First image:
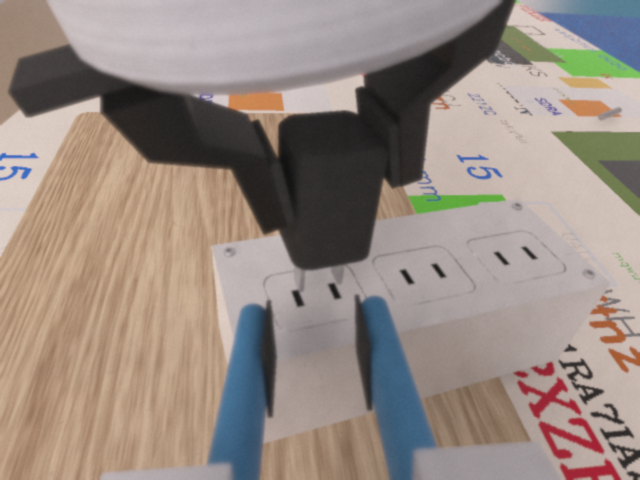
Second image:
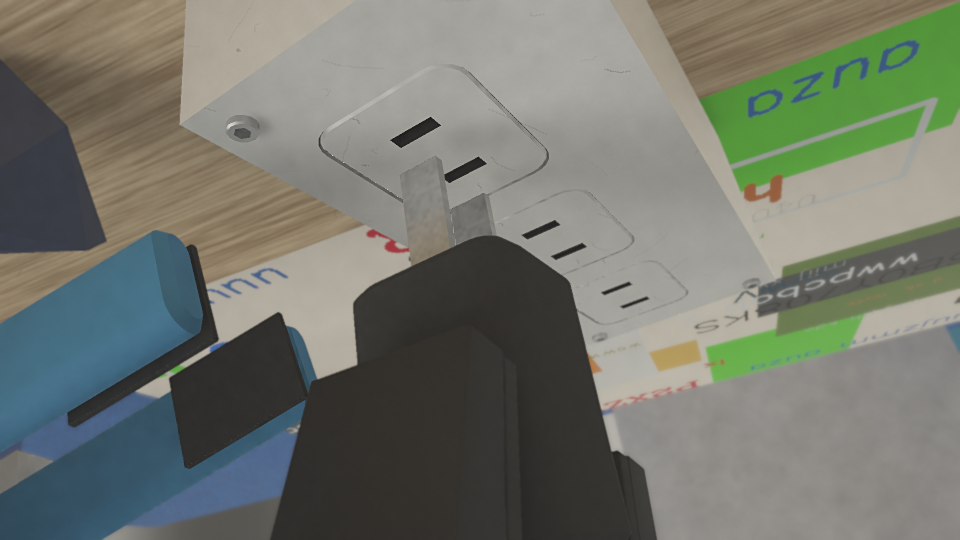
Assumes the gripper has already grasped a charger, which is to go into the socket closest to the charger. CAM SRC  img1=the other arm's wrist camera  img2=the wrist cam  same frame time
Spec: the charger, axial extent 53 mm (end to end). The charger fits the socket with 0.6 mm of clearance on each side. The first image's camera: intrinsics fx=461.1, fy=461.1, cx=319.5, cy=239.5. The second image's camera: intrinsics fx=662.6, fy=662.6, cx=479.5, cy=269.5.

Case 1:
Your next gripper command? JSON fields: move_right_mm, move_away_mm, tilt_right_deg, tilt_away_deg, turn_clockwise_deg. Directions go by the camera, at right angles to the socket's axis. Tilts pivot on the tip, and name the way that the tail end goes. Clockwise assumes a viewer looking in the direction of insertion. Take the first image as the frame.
{"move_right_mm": 0.0, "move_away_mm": 0.0, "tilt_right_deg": 0, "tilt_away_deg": 0, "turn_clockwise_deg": 0}
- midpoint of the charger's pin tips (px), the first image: (317, 281)
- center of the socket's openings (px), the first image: (316, 294)
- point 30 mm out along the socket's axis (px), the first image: (324, 222)
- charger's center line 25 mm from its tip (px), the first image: (323, 220)
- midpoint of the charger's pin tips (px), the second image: (446, 184)
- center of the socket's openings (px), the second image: (440, 152)
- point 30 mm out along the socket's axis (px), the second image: (471, 334)
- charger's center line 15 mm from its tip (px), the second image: (460, 273)
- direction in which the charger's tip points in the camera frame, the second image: [-0.16, -0.88, 0.45]
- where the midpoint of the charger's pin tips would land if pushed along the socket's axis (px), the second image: (440, 152)
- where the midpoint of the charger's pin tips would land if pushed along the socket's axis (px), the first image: (316, 294)
